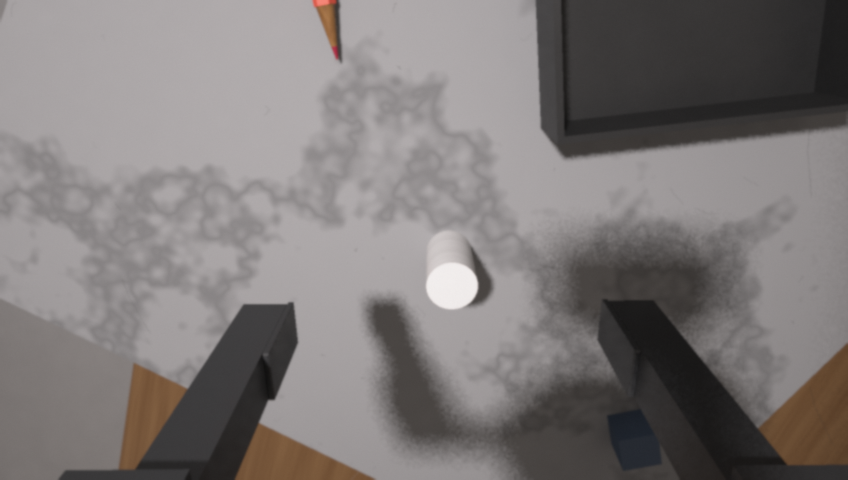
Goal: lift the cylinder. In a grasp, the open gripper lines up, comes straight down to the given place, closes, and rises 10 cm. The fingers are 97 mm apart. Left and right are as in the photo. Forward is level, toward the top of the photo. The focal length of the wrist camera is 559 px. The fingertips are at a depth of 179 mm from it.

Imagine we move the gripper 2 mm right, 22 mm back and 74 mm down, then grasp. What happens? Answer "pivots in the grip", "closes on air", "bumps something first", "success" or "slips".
success

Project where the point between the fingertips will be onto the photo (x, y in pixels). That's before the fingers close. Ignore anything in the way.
[445, 282]

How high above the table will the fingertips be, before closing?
36 mm

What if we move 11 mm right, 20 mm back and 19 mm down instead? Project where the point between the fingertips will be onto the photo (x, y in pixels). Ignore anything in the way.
[475, 343]
